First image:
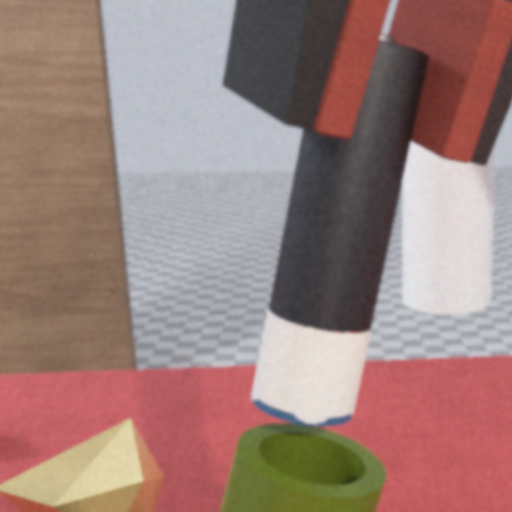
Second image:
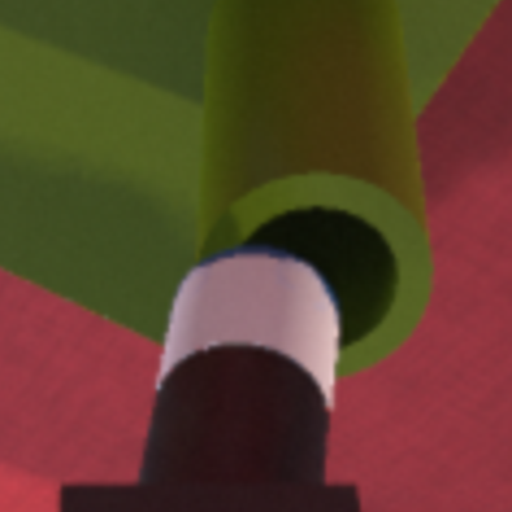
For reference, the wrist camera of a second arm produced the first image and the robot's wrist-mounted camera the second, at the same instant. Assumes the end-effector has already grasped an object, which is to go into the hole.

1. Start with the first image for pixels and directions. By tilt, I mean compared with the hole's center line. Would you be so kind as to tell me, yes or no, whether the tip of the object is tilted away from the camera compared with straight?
No
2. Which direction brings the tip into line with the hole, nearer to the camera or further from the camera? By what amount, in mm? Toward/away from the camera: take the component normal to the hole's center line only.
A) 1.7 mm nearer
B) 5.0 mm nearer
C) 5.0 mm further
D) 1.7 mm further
B
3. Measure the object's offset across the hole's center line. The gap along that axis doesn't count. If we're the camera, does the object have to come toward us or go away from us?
toward us
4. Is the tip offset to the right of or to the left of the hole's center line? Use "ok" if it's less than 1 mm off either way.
Left
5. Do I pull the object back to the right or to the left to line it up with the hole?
right
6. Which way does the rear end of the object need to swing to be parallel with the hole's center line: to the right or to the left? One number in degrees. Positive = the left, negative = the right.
-3
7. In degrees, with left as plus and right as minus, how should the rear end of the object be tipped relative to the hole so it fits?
-3°
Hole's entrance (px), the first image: x=312, y=457
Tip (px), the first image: x=302, y=408
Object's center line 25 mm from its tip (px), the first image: x=329, y=274
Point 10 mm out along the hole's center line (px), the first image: x=326, y=406
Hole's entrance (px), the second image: x=313, y=283
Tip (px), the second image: x=255, y=318
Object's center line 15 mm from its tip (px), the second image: x=243, y=403
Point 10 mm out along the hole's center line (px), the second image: x=315, y=336
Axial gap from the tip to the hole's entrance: 6.4 mm
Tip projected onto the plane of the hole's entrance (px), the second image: x=255, y=284
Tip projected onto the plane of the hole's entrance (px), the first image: x=293, y=440
